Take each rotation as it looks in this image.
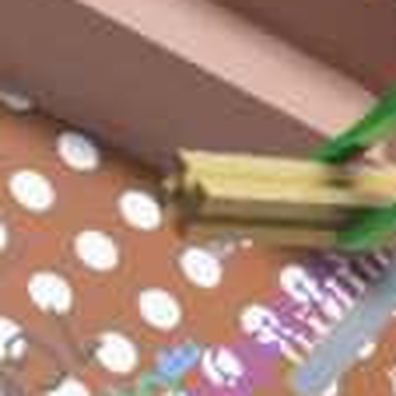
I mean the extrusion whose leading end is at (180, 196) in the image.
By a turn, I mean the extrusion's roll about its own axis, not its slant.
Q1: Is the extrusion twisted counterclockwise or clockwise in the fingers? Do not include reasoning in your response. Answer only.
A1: Counterclockwise
